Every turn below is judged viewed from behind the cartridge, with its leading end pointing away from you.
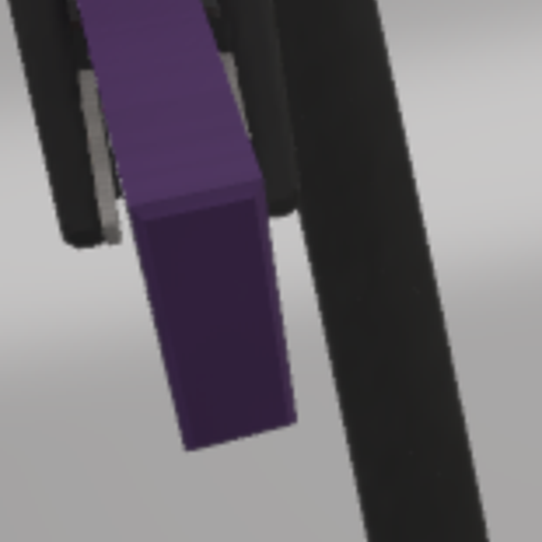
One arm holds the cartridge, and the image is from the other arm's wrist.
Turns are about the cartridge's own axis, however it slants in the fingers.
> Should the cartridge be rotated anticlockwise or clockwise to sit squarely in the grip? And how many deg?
2 degrees anticlockwise
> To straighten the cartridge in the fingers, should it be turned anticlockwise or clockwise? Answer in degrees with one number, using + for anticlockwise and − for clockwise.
+2
